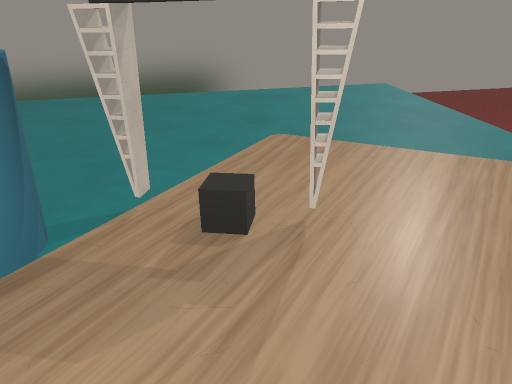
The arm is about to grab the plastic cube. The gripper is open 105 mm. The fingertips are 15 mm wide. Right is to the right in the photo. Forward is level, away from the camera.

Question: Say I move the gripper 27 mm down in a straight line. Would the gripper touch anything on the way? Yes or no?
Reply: Yes
